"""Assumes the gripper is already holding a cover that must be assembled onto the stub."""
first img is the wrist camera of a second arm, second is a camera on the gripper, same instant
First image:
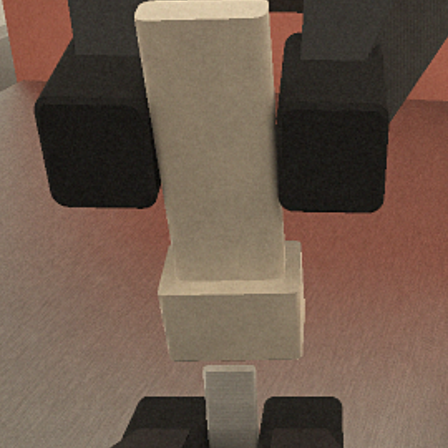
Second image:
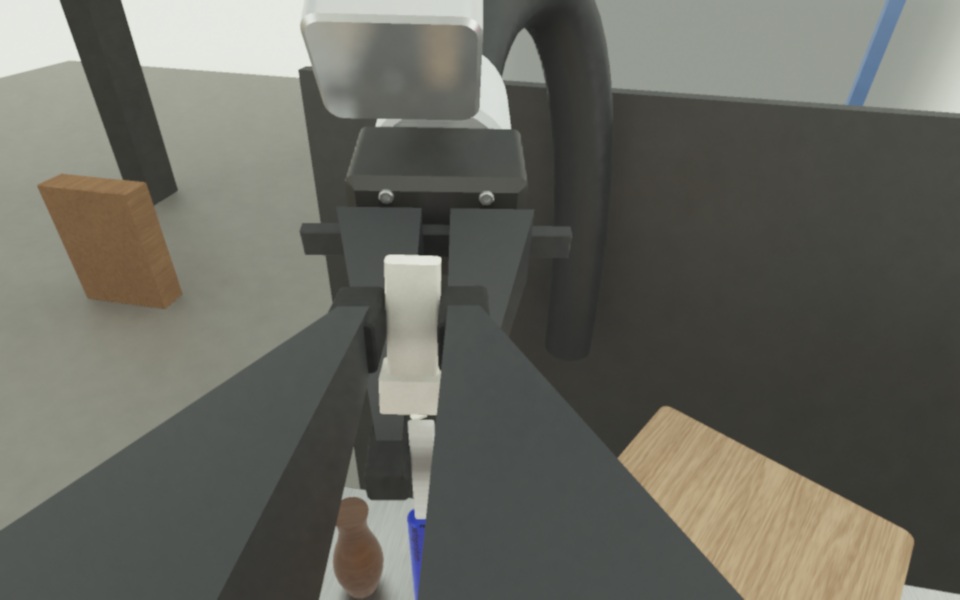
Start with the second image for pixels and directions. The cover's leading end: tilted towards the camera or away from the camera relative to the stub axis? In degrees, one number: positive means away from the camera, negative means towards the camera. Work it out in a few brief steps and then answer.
If it were straight, the cover would be seen about 43° from end-on
It's seen about 54° from end-on
Its rear end leans 54 - 43 = 11° away from the camera, so its leading end points towards the camera
Final answer: -11
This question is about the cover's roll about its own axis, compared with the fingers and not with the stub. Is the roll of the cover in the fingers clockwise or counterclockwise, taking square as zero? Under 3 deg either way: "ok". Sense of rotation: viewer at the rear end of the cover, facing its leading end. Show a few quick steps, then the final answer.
Across its leading end, its midline runs from (382, 401) to (445, 403)
Square in the fingers, that would run from (382, 401) to (445, 403)
So it's rolled about 0°
Final answer: ok
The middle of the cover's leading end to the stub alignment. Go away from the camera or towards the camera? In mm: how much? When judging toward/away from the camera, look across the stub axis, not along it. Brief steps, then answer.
The second image: leading end at (413, 402), stub at (421, 422)
The first image: leading end at (239, 334), stub at (229, 368)
Let g be the gap along the axis, d the offset away from the second image's camera, and s the offset to the right in the second image
s ≈ -1.3 mm
In the second image it looks 4.6 mm out along the axis: 0.66 g + 0.75 d + 0.01 s = 4.6
In the first image it looks 3.6 mm out along the axis: 0.88 g - 0.47 d = 3.6
Solving: g = 5.0 mm, d = 1.7 mm
Final answer: Towards, 1.7 mm
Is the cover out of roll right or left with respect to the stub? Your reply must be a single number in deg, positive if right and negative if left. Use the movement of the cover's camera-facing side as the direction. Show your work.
Across its leading end, its midline runs from (382, 401) to (445, 403)
Matched to the stub, that would run from (382, 401) to (445, 403)
So it's rolled about 0°
Final answer: 0
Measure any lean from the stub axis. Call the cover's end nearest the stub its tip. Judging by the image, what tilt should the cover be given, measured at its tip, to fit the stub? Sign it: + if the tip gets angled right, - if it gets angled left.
3°
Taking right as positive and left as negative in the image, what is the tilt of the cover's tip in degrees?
-3°
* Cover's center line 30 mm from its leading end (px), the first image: (207, 59)
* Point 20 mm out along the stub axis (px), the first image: (218, 194)
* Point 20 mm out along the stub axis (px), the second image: (417, 357)
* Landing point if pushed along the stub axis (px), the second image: (414, 417)
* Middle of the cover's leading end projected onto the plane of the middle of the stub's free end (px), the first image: (241, 374)
